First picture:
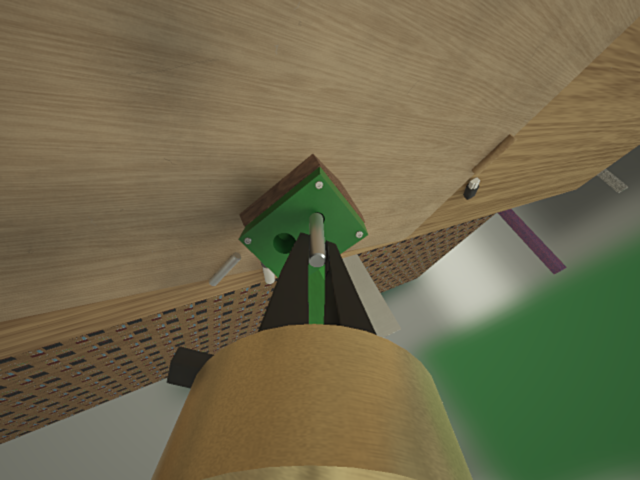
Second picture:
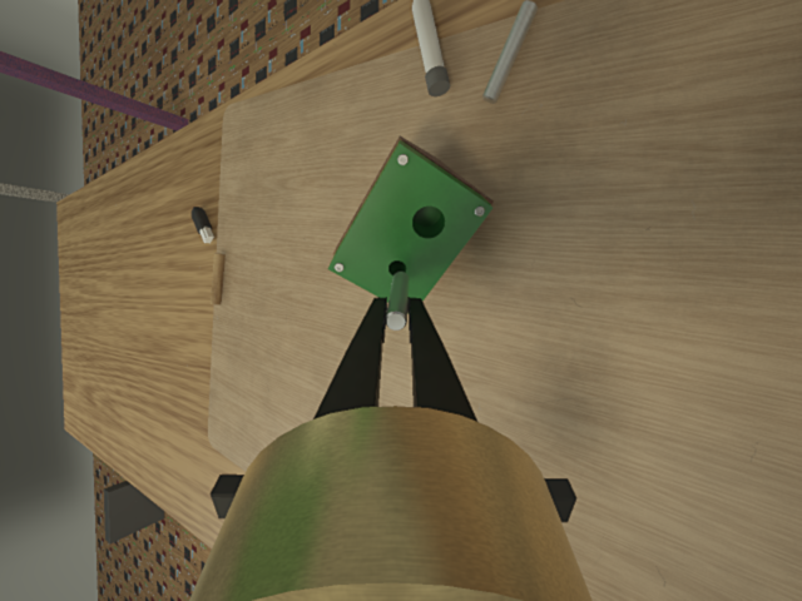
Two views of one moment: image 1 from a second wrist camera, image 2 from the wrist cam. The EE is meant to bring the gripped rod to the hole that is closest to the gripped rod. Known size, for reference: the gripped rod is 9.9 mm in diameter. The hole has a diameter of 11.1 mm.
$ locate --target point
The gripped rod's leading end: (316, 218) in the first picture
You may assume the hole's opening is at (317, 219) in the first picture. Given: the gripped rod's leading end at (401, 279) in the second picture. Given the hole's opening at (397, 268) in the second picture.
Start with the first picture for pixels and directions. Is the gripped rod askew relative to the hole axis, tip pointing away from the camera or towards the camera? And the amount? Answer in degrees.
5° towards
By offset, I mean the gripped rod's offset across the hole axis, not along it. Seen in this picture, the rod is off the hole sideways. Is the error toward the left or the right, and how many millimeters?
Toward the left, 1.2 mm
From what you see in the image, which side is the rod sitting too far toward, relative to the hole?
The left
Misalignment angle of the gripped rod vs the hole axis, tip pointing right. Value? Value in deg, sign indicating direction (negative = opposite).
-1
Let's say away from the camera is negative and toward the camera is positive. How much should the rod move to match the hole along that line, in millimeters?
-3.7 mm
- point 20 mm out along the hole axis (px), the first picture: (317, 229)
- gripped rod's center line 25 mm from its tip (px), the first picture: (316, 235)
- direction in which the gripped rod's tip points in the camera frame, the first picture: [-0.02, -0.51, 0.86]
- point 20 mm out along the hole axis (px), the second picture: (396, 283)
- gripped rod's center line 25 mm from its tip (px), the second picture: (399, 296)
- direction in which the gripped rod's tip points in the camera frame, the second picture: [0.04, -0.41, 0.91]
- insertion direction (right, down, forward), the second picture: [0.01, -0.47, 0.88]
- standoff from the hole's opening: 8.2 mm
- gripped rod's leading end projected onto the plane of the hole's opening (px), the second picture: (401, 273)
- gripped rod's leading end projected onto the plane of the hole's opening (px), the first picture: (316, 214)
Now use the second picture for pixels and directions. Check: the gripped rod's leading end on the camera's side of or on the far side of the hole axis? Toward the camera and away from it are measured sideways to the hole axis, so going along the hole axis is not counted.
far side
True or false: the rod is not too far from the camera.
False
